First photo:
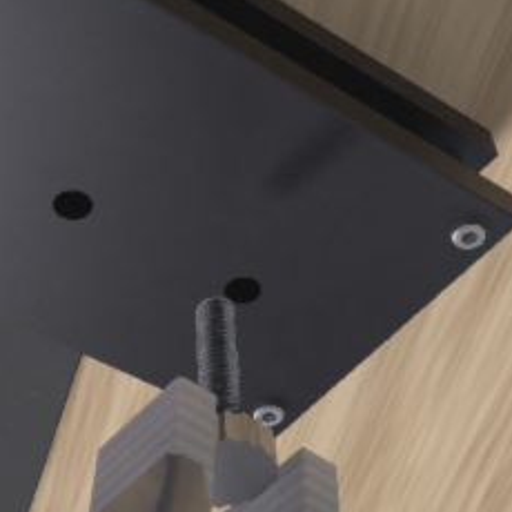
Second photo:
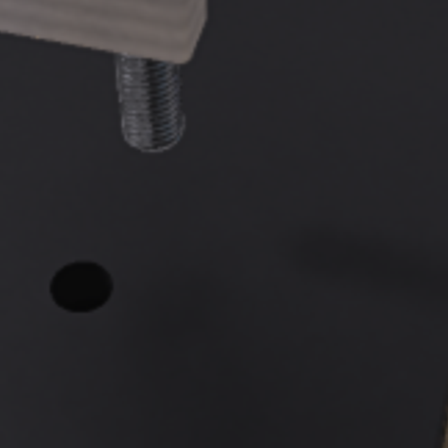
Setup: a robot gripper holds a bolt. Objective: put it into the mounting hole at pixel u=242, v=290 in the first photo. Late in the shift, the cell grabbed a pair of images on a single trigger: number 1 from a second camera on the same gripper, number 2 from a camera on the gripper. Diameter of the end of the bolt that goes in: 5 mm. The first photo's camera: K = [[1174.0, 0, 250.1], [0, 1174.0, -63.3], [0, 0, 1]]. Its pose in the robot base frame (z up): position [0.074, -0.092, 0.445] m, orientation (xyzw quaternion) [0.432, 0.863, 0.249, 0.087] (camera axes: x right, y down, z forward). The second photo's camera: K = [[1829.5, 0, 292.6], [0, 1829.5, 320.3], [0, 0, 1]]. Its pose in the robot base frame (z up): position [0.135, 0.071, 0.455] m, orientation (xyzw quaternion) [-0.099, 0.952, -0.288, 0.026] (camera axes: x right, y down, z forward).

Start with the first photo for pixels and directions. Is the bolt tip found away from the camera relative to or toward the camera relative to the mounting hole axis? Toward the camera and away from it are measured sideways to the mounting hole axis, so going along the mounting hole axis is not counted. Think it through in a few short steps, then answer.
The first photo: tip at [215, 309], mounting hole at [242, 290]
The second photo: tip at [153, 130], mounting hole at [81, 286]
Let g be the gap along the axis, d the offset away from the first photo's camera, and s the offset to the right in the first photo
s ≈ -3.8 mm
In the first photo it looks 1.9 mm out along the axis: 0.73 g + 0.68 d + 0.01 s = 1.9
In the second photo it looks 7.6 mm across the axis (right is positive): -0.96 d + 0.3 s = 7.6
Solving: g = 11.1 mm, d = -9.1 mm
Answer: toward
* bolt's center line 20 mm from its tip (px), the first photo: [222, 448]
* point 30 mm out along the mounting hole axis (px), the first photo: [257, 487]
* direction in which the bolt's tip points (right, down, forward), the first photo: [-0.06, -0.50, 0.86]
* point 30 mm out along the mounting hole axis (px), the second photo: [43, 41]
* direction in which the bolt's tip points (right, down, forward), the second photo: [-0.01, 0.55, 0.83]
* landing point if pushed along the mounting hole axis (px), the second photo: [160, 213]
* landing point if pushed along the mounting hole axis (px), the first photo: [212, 244]
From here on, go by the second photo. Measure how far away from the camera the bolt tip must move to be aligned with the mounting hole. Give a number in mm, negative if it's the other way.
-6.6
